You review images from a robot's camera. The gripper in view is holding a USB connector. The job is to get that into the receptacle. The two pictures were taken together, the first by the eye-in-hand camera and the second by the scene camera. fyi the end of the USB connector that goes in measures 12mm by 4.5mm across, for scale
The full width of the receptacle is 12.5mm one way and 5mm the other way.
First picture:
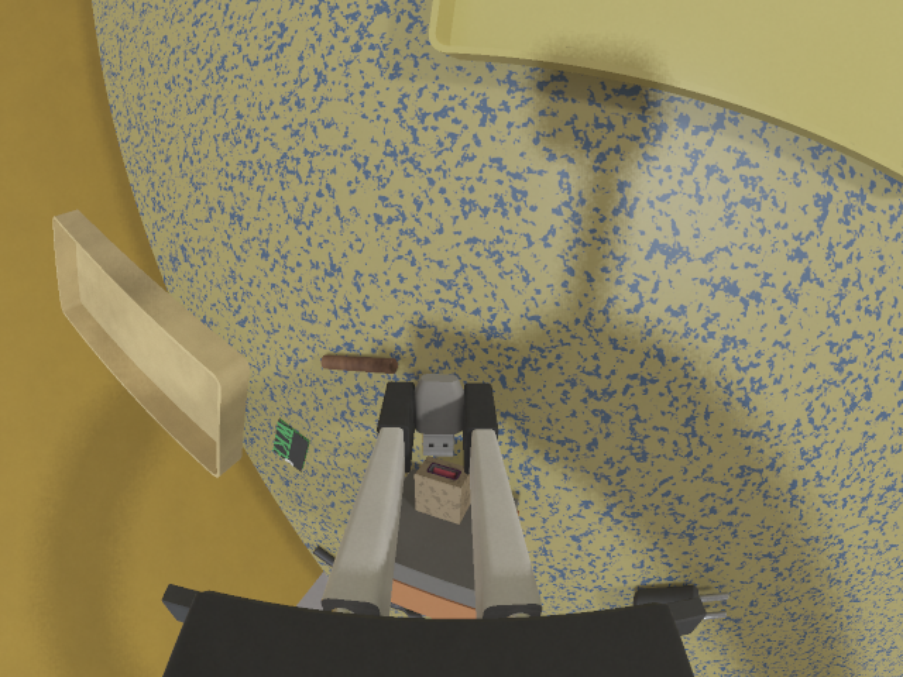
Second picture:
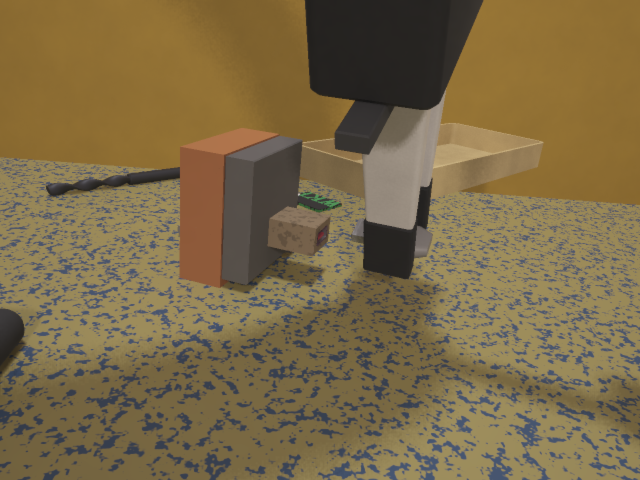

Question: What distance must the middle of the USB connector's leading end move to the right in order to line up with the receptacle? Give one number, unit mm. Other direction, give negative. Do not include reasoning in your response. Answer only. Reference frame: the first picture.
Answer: +2.5
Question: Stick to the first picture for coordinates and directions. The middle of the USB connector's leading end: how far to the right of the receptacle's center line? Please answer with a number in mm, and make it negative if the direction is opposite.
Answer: -2.5
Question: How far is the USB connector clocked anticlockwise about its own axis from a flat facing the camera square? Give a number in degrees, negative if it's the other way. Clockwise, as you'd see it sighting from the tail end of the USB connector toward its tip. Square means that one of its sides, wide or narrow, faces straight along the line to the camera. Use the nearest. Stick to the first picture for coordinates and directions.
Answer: -1
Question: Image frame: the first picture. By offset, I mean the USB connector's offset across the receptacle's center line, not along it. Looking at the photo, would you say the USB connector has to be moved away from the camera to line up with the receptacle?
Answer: Yes
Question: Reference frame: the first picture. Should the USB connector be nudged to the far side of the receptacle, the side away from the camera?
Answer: Yes
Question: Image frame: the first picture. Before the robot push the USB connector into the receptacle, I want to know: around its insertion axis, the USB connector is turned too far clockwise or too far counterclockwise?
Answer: Too far counterclockwise
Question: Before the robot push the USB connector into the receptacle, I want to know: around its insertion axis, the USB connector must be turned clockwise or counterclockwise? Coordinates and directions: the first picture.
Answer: Clockwise
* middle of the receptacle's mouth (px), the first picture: (444, 471)
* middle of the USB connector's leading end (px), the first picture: (438, 452)
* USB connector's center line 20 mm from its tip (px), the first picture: (438, 411)
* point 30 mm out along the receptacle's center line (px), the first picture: (445, 414)
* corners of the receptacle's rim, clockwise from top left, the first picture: (433, 463), (459, 471), (455, 479), (428, 470)
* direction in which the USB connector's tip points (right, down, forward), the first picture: [-0.03, 0.90, 0.43]
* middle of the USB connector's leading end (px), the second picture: (355, 229)
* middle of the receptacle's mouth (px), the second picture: (322, 235)
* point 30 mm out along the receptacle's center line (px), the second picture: (383, 248)
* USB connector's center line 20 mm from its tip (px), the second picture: (397, 238)
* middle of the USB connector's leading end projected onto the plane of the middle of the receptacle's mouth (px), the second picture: (323, 222)
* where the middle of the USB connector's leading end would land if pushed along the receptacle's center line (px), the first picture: (438, 480)
